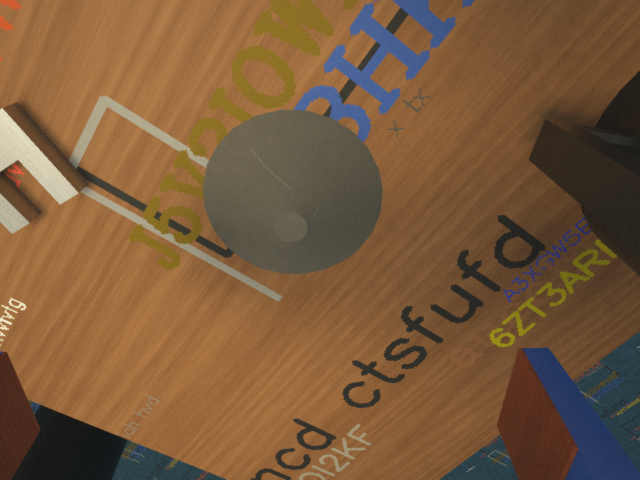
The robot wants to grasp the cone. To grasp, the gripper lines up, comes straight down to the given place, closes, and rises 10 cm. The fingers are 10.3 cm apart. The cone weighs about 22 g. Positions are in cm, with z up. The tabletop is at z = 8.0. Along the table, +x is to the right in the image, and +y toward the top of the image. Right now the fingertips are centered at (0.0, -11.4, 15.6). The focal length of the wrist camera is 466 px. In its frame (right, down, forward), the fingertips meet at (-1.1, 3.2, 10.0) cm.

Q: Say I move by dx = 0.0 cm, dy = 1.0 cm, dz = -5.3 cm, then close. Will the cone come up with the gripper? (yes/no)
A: no

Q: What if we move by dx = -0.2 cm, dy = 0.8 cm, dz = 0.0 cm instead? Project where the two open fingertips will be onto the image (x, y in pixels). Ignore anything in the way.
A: (3, 364) and (505, 360)
